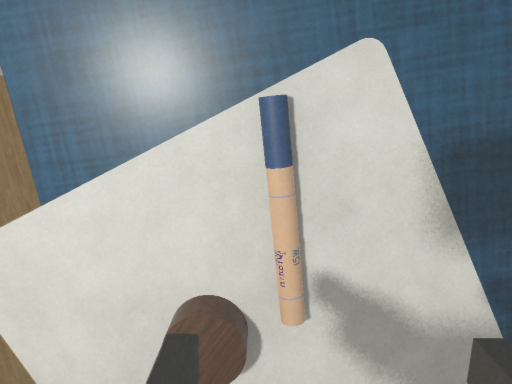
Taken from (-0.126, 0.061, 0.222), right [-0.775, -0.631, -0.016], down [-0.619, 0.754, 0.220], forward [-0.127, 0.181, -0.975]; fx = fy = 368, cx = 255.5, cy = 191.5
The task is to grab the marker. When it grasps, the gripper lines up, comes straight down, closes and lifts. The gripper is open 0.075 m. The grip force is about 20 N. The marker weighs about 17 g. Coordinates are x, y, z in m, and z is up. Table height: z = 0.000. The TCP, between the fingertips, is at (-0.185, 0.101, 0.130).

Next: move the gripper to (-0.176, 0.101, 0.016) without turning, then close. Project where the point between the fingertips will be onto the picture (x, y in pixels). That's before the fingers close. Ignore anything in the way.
(285, 218)

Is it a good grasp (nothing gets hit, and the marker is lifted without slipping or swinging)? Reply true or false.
false

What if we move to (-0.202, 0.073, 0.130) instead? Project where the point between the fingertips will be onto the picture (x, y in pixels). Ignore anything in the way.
(447, 322)

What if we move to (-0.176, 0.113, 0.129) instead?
(282, 363)

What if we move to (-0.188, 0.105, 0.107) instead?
(320, 323)

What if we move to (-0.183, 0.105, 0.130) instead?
(319, 361)
